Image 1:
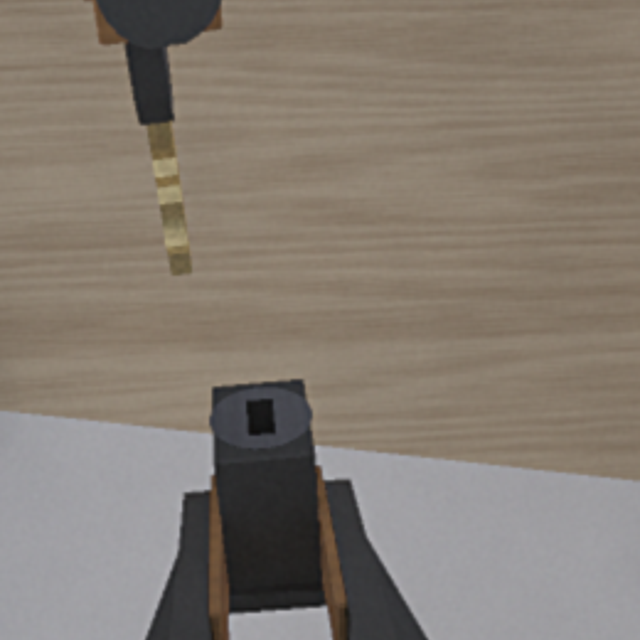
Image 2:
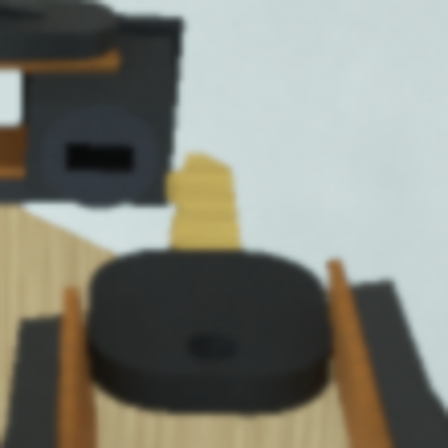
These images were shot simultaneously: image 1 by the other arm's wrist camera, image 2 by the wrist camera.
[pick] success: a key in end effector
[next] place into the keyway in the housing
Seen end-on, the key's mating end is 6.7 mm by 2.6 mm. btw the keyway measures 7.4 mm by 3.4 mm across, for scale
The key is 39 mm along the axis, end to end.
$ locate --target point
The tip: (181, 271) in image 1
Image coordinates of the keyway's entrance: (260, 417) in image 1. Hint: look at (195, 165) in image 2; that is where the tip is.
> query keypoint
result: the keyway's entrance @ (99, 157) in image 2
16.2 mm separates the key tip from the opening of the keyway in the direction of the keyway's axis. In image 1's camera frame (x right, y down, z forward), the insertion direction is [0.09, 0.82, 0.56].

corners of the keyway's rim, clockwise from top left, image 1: (245, 400), (272, 398), (276, 434), (248, 436)
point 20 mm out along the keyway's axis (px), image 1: (247, 270)
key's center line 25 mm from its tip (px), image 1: (150, 61)
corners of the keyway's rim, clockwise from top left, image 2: (65, 142), (135, 145), (133, 173), (64, 169)
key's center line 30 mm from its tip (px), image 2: (208, 331)
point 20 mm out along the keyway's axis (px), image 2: (98, 251)
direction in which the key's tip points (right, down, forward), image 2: [0.01, -0.41, 0.91]
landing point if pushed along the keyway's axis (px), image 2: (187, 95)
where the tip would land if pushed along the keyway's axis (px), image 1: (196, 382)

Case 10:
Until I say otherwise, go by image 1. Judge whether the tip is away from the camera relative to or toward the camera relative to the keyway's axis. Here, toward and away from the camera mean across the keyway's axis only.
away

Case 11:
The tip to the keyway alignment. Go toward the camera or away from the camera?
toward

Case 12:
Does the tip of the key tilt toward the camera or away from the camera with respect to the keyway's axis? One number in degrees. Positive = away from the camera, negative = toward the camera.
+1

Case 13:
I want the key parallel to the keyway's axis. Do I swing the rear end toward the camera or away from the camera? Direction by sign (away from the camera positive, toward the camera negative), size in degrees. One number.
+1

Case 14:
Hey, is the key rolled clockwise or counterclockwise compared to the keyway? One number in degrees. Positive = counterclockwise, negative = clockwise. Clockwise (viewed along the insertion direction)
+2

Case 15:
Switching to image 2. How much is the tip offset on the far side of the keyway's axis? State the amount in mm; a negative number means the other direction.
-6.9
